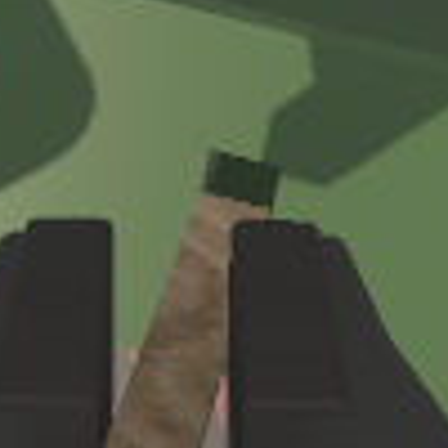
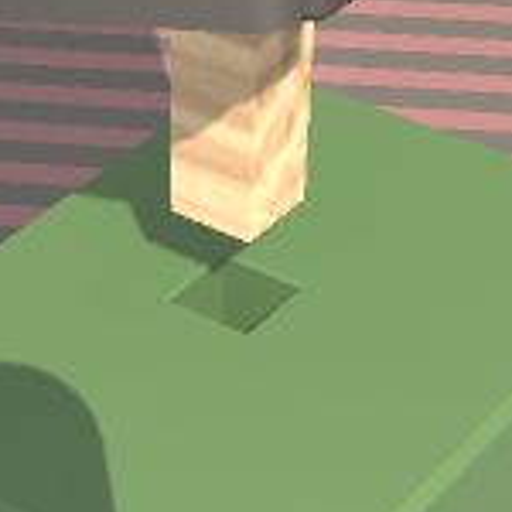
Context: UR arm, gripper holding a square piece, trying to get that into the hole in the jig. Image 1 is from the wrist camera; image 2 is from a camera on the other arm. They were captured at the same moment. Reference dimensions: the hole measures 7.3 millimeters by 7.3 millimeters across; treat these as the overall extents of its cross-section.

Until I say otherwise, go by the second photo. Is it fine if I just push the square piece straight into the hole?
Yes. It's lined up and straight, so push it straight in.
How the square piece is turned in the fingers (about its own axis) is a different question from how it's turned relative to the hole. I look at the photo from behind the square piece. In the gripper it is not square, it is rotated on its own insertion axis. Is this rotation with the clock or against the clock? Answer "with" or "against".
with
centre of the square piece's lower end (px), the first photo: [227, 229]
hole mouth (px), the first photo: [240, 189]
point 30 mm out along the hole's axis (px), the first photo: [183, 360]
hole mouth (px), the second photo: [235, 291]
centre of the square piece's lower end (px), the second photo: [237, 204]
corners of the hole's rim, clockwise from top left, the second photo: [169, 297], [224, 253], [301, 285], [246, 331]
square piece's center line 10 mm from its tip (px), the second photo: [240, 84]
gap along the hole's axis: 8 mm
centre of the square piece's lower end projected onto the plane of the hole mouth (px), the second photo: [235, 290]
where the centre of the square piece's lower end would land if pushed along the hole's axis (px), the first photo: [240, 190]
